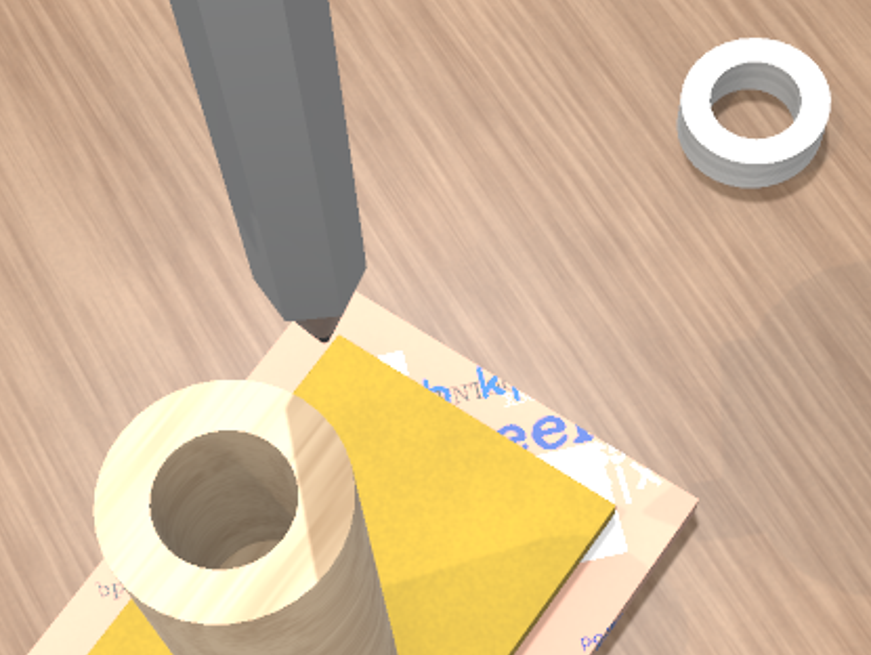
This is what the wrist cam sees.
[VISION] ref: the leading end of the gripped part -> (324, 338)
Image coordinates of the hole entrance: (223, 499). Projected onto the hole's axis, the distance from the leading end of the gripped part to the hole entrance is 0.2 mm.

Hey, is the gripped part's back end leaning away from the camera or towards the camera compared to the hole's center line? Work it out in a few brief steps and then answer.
If it were straight, the gripped part would be seen about 30° from end-on
It's seen about 25° from end-on
Its back end leans 30 - 25 = 5° towards the camera, so its bottom points away from the camera
Final answer: towards

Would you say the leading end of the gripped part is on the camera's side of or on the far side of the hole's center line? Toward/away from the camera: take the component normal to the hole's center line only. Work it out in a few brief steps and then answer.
Bottom at (324, 338), hole at (223, 499)
Gap along the axis ≈ 0.2 mm
Pushed straight in, it lands at (324, 339)
Its miss has a component of 119.5 px away from the camera
Scale that way ≈ 10.64 px/mm
Offset = 119.5 / 10.64 = 11.2 mm
Final answer: far side

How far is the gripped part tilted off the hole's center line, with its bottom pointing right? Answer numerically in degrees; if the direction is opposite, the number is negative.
0

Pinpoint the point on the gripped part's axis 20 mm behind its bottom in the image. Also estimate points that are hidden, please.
(298, 220)

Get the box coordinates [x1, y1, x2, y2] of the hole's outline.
[149, 430, 298, 569]

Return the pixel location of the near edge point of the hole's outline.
(245, 565)

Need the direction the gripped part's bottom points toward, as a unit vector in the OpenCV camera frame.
[0.04, 0.21, 0.98]

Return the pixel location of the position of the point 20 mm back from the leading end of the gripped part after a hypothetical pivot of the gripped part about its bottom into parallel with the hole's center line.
(292, 203)

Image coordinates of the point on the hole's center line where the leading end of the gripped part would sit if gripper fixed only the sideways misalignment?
(223, 498)

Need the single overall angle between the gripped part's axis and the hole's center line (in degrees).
4
